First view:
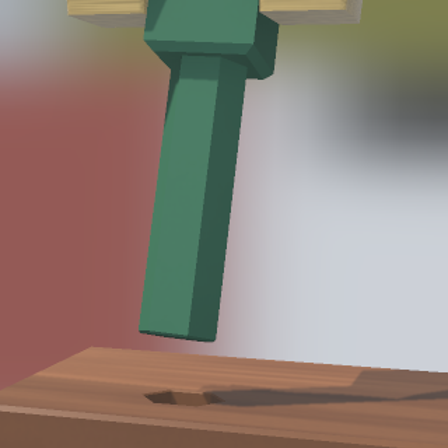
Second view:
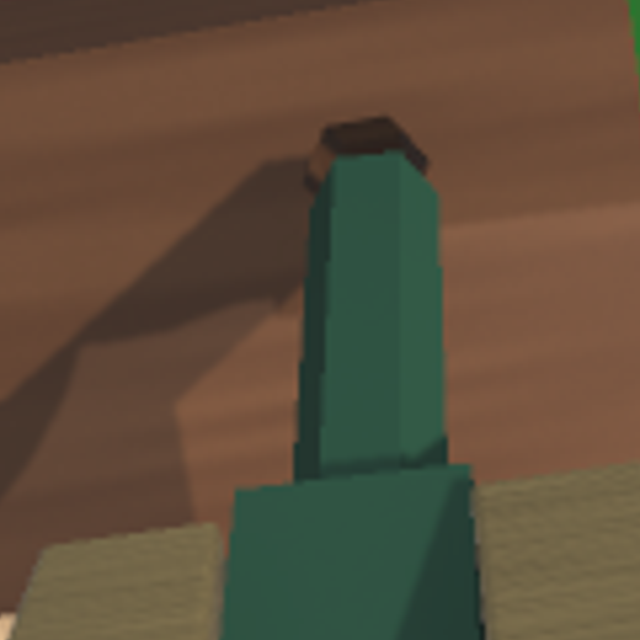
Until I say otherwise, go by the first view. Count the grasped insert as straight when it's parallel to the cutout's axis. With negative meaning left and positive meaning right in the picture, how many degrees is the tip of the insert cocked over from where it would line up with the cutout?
-5°
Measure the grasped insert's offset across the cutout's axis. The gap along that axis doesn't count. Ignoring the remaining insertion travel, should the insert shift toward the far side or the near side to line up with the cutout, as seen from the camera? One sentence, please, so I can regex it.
It should shift toward the far side.
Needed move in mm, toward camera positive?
-0.9 mm
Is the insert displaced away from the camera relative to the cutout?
No
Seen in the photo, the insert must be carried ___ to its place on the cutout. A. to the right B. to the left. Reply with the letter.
A
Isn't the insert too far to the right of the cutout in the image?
No
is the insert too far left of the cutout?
yes
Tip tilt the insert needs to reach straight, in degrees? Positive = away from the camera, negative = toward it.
+10°
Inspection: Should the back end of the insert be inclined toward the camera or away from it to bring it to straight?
The back end should be inclined 10° toward the camera.
